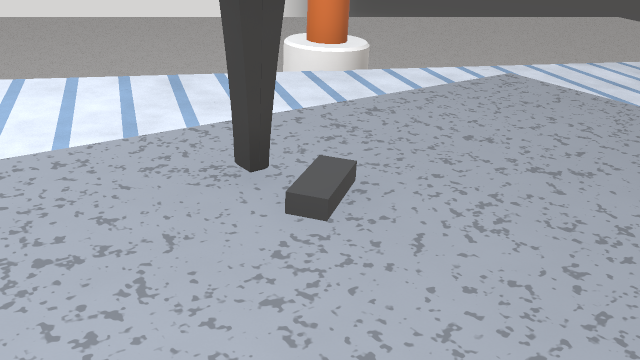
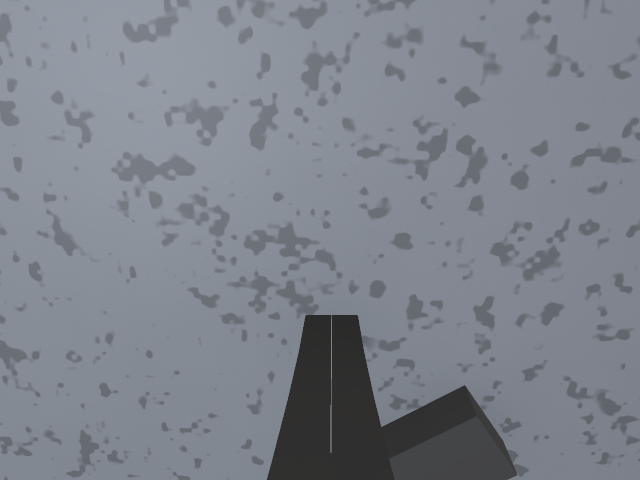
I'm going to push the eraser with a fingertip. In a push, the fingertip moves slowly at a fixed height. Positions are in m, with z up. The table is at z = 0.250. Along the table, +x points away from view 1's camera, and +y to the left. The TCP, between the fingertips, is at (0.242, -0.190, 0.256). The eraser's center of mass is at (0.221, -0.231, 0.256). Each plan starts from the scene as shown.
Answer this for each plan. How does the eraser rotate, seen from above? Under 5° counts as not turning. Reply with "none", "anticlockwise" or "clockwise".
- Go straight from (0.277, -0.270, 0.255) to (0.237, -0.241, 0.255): none
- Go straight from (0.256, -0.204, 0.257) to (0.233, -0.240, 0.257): clockwise
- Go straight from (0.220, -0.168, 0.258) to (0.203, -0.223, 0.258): anticlockwise
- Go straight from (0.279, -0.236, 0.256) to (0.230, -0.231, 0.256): none
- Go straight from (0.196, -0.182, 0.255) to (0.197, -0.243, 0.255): anticlockwise
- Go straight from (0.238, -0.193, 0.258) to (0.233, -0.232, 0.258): clockwise
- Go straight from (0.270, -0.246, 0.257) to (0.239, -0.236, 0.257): none
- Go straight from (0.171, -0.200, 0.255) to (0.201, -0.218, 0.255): none
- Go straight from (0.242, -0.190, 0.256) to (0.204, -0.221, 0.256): anticlockwise
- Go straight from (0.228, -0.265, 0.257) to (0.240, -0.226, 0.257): anticlockwise
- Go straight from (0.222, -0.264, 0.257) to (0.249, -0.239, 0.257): anticlockwise
